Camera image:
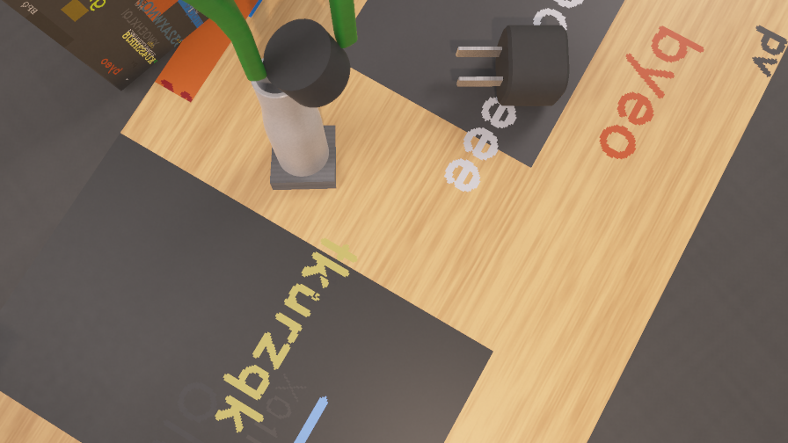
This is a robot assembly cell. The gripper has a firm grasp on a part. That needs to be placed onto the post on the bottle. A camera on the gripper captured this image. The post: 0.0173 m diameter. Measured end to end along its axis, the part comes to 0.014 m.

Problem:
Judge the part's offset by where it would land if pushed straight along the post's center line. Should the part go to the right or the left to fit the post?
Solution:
It should go to the left.
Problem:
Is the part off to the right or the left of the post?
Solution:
It's off to the right.
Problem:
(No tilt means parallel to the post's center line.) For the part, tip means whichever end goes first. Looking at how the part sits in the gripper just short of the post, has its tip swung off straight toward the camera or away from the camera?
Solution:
Its tip has swung 6° away from the camera.
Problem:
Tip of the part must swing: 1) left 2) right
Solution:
1
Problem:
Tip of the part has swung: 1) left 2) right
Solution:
2
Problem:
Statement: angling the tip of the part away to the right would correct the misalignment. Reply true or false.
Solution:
false
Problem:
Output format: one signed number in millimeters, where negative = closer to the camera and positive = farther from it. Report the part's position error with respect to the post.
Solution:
-9
